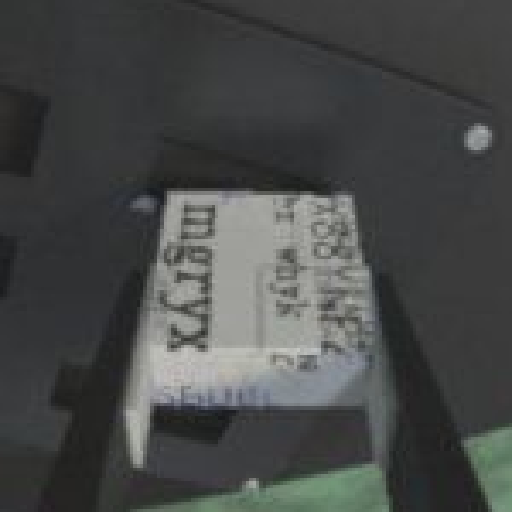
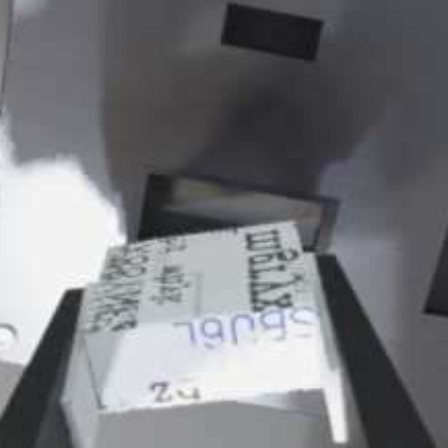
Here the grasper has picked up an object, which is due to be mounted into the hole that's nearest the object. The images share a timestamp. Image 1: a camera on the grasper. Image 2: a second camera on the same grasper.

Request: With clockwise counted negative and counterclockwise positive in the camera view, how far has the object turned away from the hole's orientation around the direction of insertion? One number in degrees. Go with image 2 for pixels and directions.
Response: +19°

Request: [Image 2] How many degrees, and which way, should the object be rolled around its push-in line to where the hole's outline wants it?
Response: 19° clockwise.

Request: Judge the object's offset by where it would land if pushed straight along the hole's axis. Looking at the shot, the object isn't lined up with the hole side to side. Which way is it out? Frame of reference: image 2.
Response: Left

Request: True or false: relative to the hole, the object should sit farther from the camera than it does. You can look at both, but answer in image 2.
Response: False

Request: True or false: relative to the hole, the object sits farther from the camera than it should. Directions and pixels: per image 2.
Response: True

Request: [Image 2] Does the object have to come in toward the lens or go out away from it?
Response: in
